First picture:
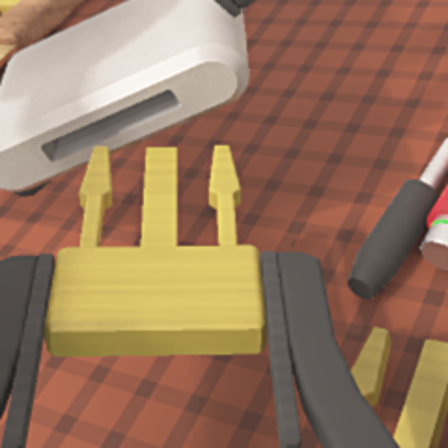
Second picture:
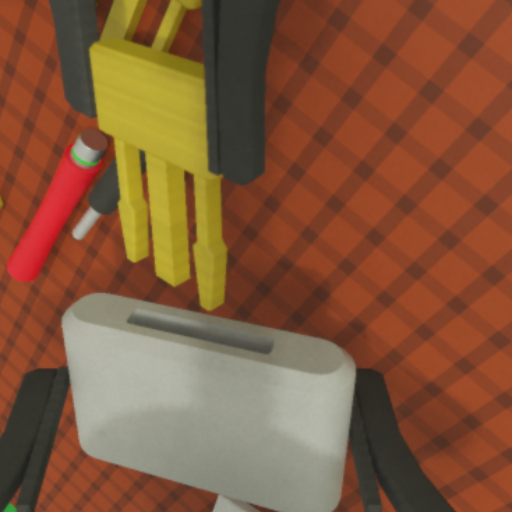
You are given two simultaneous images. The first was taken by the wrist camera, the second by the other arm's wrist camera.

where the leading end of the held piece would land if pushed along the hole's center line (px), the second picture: (174, 301)
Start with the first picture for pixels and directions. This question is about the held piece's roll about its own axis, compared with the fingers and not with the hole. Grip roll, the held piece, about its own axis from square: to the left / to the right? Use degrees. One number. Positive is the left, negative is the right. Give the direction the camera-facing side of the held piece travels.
0
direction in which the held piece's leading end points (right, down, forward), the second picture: [0.02, 0.88, 0.48]
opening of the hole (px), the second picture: (199, 330)
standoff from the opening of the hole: 5.9 mm
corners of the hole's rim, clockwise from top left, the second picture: (135, 308), (276, 338), (269, 355), (124, 322)
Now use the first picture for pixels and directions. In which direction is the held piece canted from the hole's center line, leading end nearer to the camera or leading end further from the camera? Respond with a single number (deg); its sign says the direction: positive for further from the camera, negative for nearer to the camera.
1
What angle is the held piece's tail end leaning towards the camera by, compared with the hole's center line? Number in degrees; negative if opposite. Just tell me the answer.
1
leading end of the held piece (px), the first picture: (161, 154)
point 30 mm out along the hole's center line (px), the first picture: (95, 230)
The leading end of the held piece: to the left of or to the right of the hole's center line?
right
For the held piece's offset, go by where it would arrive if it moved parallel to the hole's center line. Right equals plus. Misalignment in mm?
10.7 mm
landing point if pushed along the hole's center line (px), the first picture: (162, 136)
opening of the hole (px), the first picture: (109, 126)
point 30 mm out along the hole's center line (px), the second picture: (196, 197)
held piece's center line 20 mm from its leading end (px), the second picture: (166, 192)
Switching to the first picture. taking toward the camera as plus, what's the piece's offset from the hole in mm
-1.3 mm
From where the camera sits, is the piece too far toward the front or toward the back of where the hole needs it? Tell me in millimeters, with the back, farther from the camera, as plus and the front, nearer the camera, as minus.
+1.3 mm
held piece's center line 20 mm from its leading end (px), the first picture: (159, 223)
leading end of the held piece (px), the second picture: (173, 278)
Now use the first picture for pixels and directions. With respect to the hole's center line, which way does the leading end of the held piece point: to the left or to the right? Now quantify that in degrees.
1° left
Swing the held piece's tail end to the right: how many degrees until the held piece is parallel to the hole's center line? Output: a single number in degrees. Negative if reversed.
-1
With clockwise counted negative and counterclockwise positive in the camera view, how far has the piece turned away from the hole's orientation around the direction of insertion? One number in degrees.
-27°
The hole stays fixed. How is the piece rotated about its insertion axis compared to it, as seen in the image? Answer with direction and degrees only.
clockwise 27 degrees
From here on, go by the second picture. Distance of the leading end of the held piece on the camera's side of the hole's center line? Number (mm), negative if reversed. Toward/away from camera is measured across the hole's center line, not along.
-9.6
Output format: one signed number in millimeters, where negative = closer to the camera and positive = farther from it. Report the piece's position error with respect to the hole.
9.6
